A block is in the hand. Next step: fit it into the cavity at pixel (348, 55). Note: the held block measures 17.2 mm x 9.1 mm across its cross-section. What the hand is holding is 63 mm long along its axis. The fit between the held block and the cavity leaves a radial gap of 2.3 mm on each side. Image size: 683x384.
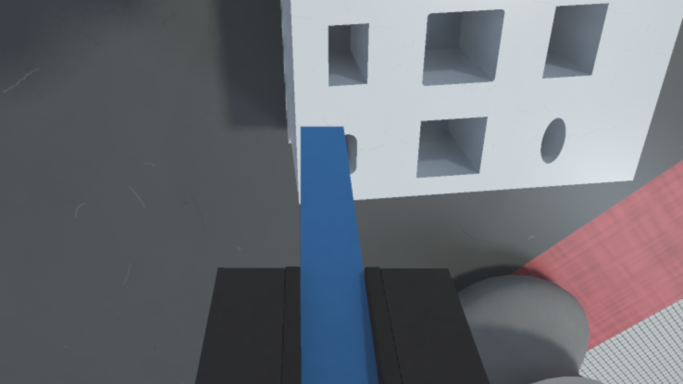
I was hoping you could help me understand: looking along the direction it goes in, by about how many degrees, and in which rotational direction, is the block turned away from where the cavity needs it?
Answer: 1.8° clockwise
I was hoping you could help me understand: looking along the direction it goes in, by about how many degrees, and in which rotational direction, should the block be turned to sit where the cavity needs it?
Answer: 1.8° counterclockwise
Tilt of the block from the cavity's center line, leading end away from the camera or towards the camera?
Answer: towards
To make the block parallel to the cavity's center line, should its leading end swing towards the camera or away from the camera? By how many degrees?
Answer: away, 3.1°
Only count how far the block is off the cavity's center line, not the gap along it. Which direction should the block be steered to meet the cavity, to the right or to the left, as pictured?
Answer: It should be steered to the right.
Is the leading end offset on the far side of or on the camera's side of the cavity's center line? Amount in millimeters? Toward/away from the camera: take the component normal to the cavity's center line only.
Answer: camera's side, 6.8 mm
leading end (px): (321, 159)
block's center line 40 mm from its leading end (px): (330, 313)
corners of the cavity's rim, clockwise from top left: (327, 25), (369, 23), (367, 84), (328, 86)
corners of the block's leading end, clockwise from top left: (300, 126), (343, 126), (340, 190), (300, 189)
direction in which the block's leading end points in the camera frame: [0.01, -0.52, 0.85]
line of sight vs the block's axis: 36.1°
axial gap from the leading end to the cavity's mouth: 68.8 mm
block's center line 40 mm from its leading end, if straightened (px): (351, 297)
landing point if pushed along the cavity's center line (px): (297, 53)
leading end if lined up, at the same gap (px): (398, 160)
